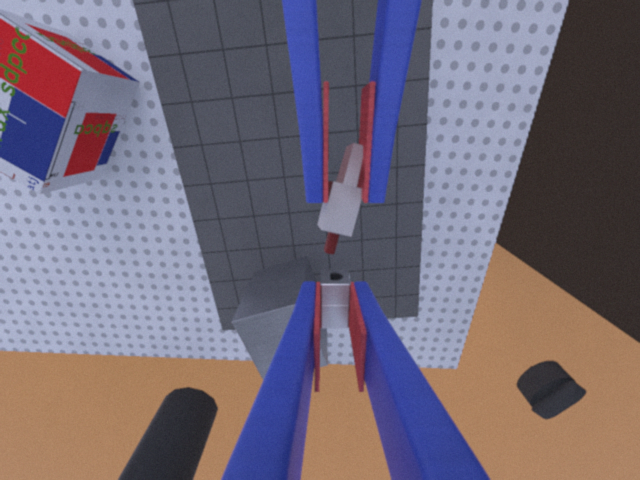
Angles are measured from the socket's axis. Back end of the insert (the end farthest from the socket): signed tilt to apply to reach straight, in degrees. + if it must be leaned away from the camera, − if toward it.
-13°

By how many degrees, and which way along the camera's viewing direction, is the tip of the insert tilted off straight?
13° toward the camera

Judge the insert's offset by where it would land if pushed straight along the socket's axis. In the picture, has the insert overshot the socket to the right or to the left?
It has overshot to the left.

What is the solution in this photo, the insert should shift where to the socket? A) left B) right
B

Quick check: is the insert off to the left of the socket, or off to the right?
It's off to the left.

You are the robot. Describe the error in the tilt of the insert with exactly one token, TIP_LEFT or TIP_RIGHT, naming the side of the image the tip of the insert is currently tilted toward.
TIP_LEFT

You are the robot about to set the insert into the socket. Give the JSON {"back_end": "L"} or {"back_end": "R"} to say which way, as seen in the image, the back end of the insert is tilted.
{"back_end": "R"}

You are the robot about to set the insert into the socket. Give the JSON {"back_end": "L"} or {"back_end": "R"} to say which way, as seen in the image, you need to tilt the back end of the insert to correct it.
{"back_end": "L"}
